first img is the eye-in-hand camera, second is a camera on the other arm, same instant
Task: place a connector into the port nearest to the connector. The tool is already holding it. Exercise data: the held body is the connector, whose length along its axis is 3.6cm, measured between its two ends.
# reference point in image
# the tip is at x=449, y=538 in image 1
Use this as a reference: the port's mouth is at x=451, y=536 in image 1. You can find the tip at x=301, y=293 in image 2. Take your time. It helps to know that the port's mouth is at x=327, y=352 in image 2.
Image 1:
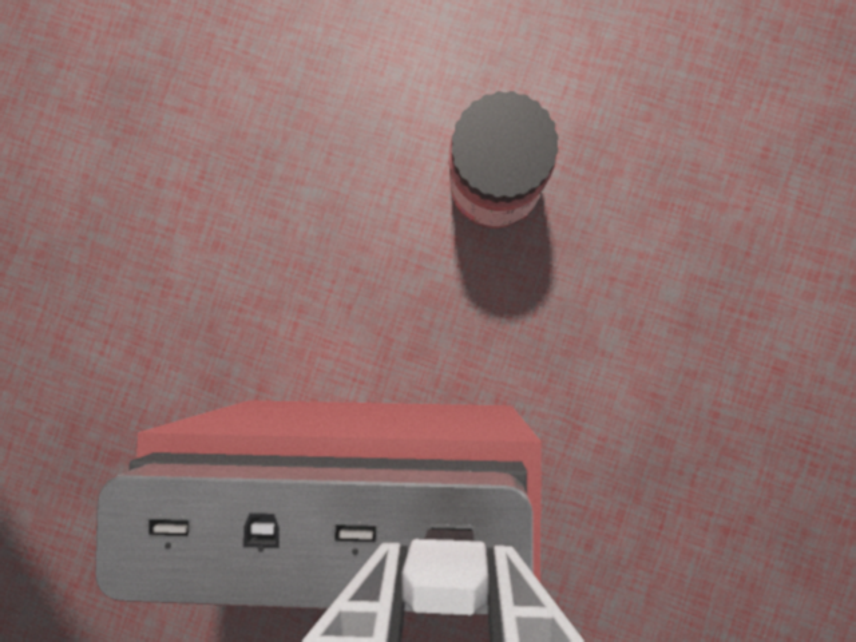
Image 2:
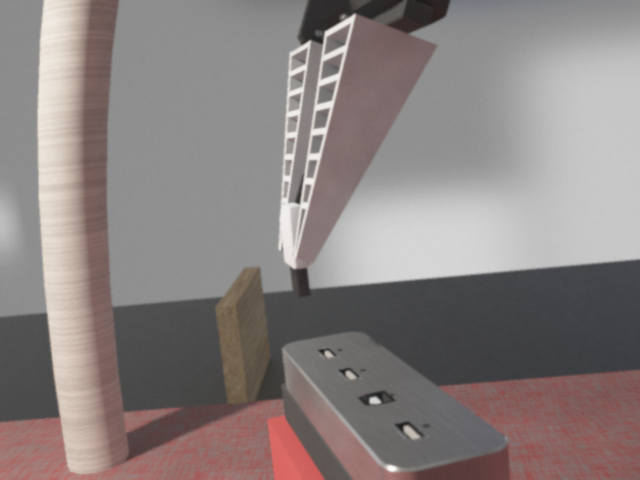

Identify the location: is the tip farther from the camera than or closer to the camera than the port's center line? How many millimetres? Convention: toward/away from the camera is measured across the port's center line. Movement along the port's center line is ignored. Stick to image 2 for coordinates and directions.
closer, 2.1 mm
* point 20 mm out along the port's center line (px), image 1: x=450, y=562
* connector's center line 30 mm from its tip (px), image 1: x=444, y=587
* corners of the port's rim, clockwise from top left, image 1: x=430, y=527, x=472, y=528, x=472, y=545, x=429, y=544
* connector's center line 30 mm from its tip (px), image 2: x=292, y=219
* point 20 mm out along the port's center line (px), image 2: x=322, y=305
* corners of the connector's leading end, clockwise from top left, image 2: x=292, y=291, x=303, y=289, x=310, y=295, x=299, y=297
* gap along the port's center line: 26.1 mm
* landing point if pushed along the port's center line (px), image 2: x=308, y=356
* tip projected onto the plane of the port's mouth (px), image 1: x=451, y=508
